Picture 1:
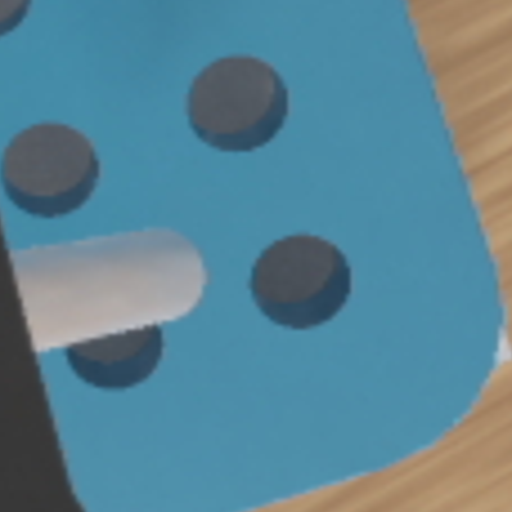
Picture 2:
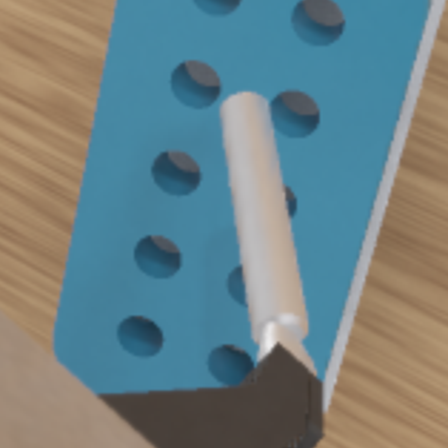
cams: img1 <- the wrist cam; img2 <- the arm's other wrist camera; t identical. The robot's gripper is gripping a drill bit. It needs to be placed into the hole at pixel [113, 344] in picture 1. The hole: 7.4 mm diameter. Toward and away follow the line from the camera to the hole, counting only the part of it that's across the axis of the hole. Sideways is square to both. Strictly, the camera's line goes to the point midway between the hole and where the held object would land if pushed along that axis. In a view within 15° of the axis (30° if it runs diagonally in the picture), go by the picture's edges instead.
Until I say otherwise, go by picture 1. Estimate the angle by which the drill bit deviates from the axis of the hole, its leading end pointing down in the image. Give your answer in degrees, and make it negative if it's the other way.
7
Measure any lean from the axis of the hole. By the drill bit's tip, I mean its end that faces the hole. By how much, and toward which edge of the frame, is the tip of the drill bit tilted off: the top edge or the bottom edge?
7° toward the bottom edge
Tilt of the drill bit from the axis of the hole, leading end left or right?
Right
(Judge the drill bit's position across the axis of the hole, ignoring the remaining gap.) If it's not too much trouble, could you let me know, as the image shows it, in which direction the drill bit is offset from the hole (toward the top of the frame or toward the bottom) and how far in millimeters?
Toward the top of the frame, 9.4 mm
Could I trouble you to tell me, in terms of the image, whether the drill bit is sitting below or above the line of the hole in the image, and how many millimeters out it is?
Above, 9.4 mm
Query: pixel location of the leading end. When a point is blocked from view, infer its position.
(162, 274)
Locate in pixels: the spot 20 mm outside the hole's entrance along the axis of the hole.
(134, 421)
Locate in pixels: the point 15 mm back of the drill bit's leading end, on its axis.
(70, 292)
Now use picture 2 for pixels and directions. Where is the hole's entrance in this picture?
(317, 21)
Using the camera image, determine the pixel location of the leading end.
(243, 106)
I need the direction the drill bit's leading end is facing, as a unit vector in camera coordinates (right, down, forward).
[-0.14, -0.69, 0.71]
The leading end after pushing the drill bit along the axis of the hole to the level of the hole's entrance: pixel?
(269, 62)
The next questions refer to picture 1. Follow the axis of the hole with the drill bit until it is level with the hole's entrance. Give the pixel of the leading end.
(144, 226)
